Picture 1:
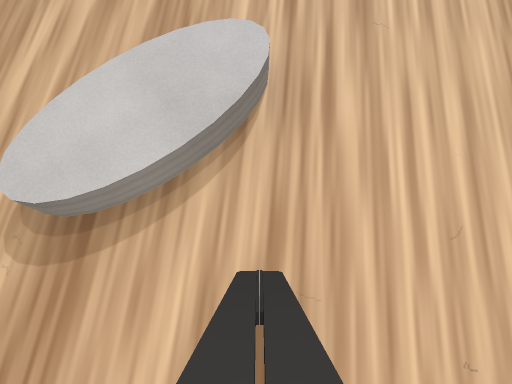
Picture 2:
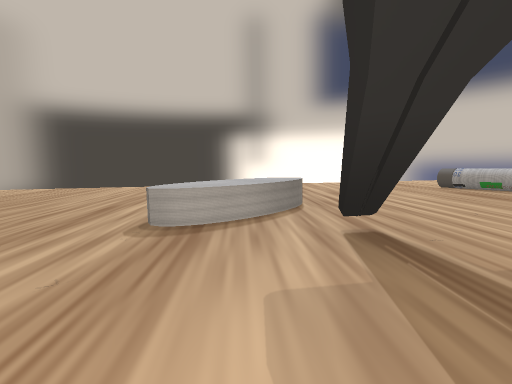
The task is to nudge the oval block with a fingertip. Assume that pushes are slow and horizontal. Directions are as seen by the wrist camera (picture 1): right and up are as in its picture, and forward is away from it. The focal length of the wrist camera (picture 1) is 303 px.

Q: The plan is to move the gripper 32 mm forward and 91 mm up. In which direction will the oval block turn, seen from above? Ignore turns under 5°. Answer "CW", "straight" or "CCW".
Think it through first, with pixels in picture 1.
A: The push goes from (259, 275) to (259, 40).
In picture 1, it goes mostly up.
The center of mass is at (151, 113).
The push's line passes right of the center of mass.
Pushing up, right of the center of mass, turns it counterclockwise.
Answer: CCW
